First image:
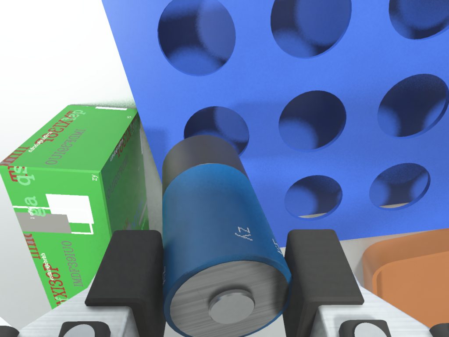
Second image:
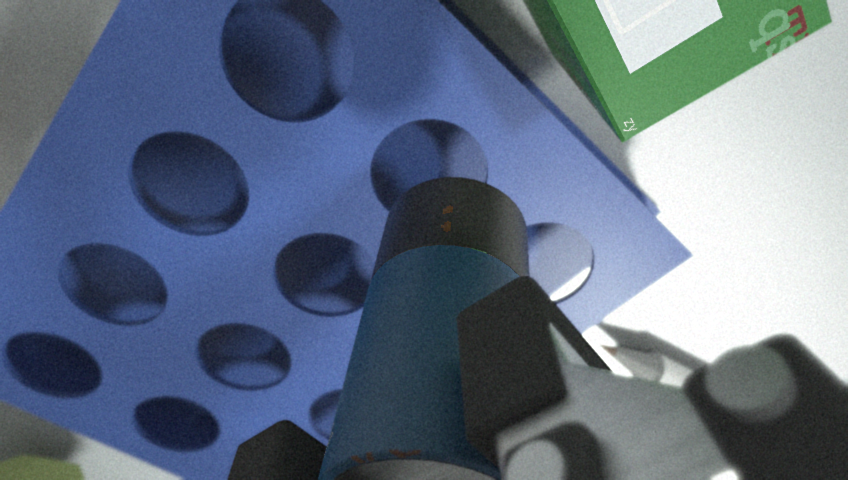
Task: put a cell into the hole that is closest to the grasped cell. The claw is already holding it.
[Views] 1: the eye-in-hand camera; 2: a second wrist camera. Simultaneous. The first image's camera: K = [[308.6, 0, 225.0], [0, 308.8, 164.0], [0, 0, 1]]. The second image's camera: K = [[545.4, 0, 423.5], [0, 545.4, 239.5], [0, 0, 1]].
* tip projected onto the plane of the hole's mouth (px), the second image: [448, 169]
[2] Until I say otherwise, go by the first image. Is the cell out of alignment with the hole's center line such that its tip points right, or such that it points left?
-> left
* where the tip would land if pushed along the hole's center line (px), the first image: [205, 133]
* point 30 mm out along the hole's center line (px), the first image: [214, 178]
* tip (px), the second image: [455, 234]
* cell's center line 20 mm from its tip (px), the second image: [447, 316]
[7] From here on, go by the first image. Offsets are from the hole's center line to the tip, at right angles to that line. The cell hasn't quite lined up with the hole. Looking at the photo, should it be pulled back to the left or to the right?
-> It should be pulled back to the right.
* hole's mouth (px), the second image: [429, 175]
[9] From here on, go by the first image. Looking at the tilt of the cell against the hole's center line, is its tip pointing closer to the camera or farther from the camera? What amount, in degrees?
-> 2° farther
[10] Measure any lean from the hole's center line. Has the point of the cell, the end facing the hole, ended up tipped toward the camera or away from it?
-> Away from it
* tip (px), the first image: [202, 170]
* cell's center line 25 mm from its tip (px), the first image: [212, 219]
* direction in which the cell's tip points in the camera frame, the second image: [0.11, -0.64, 0.76]
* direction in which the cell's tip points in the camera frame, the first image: [-0.18, -0.50, 0.85]
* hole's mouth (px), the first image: [216, 137]
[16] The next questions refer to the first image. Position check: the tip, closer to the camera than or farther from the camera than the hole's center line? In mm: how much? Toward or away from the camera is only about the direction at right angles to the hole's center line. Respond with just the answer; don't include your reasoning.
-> 1.2 mm closer
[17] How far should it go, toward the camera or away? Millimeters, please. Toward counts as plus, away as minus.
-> -1.2 mm
